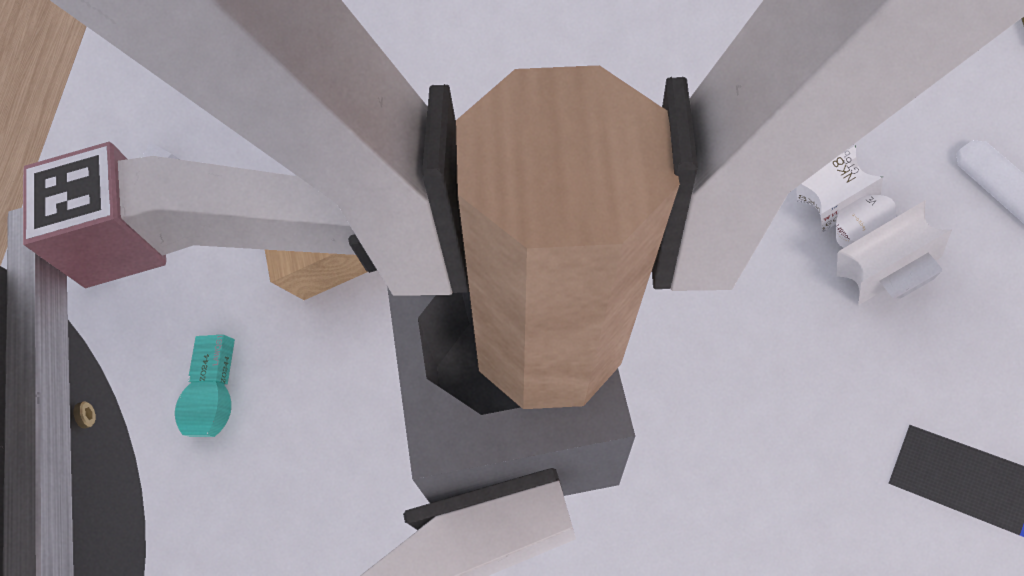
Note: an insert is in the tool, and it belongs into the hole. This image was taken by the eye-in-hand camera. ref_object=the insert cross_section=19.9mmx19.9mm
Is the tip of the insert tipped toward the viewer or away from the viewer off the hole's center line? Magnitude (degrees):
0 degrees

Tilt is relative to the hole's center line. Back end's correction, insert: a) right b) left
b

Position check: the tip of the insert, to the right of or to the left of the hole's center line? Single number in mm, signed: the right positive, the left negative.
6.7

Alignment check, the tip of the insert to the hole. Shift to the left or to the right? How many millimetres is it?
6.7 mm left

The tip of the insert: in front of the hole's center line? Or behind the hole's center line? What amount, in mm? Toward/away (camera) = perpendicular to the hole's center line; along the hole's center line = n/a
2.0 mm in front

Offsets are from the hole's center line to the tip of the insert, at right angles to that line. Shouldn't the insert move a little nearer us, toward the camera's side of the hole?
No

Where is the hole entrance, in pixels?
[500, 333]

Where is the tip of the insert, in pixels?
[548, 340]

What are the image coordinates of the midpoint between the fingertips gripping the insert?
[559, 251]

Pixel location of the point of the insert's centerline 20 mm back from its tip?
[554, 276]

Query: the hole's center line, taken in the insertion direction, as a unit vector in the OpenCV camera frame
[0.05, 0.43, 0.90]

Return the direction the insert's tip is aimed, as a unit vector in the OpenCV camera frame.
[0.01, 0.44, 0.90]

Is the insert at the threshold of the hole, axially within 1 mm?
yes

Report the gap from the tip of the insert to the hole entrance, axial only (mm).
0.6

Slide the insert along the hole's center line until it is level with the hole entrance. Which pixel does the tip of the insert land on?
[548, 341]

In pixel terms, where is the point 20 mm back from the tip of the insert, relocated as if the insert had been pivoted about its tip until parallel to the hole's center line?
[546, 278]
